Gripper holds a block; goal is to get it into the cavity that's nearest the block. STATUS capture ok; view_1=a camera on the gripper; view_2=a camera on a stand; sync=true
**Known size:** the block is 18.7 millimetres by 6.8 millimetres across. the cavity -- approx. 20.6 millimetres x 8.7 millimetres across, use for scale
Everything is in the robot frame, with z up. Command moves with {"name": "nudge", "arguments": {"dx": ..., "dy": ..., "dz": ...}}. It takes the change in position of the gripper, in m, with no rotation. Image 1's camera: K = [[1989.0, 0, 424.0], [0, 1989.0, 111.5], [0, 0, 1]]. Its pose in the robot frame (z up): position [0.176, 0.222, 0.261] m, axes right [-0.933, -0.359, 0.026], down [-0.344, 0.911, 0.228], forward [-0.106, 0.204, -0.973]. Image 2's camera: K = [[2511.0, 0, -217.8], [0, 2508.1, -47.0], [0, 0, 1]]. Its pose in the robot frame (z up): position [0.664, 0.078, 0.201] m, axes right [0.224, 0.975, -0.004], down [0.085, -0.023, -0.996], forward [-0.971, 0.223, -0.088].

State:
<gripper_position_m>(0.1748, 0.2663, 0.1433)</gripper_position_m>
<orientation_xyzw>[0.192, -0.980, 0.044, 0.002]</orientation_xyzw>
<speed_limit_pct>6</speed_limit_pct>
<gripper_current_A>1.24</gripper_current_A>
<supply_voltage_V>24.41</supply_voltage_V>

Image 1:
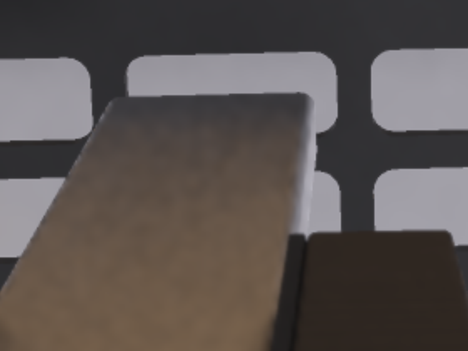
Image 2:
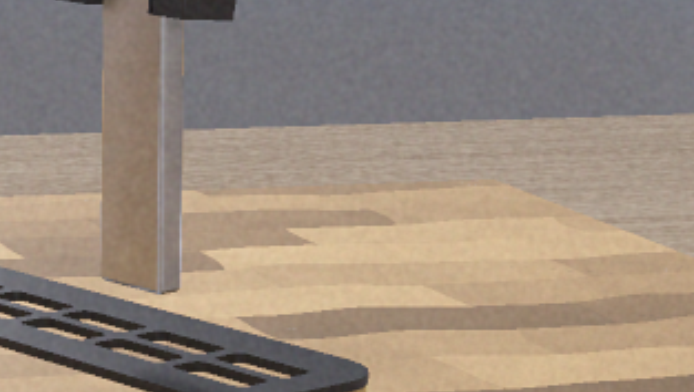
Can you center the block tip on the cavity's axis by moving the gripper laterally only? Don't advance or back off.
{"name": "nudge", "arguments": {"dx": -0.0008, "dy": 0.0000, "dz": 0.0000}}

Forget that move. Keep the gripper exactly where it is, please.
{"name": "nudge", "arguments": {"dx": 0.0000, "dy": 0.0000, "dz": 0.0000}}

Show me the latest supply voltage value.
24.41 V
